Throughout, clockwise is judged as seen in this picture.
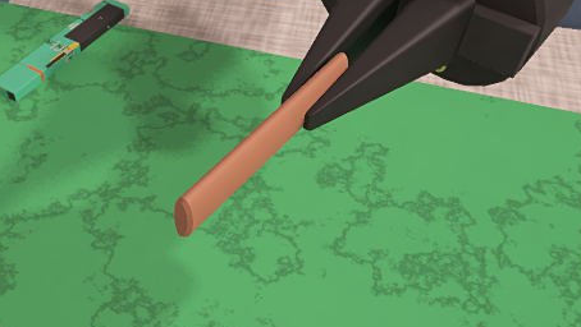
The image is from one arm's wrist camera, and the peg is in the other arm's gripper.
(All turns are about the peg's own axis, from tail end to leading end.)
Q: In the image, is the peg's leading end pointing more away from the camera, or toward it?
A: Toward

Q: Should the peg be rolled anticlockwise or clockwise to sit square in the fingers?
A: Anticlockwise
